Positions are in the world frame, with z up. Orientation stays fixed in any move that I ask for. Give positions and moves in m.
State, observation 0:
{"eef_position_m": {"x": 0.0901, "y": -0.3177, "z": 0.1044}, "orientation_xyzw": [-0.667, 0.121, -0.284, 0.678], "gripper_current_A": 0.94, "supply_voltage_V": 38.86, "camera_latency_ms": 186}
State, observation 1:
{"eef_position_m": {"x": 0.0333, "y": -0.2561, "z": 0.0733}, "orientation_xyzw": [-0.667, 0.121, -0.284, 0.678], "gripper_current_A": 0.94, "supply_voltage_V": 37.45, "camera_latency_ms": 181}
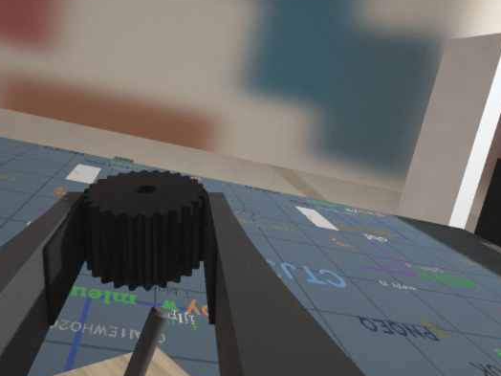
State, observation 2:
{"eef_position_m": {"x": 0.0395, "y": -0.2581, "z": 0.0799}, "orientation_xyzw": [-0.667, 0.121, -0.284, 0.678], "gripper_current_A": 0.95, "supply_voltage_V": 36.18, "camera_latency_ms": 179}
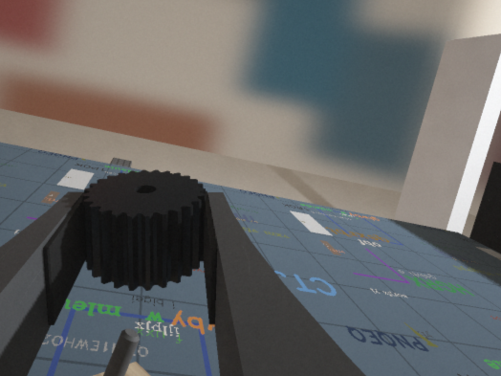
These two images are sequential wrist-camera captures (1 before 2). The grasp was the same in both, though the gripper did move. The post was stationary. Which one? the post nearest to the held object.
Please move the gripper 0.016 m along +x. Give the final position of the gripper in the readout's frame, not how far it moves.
{"x": 0.0555, "y": -0.2581, "z": 0.0799}

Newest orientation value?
[-0.667, 0.121, -0.284, 0.678]

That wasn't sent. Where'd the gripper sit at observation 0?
{"x": 0.0901, "y": -0.3177, "z": 0.1044}
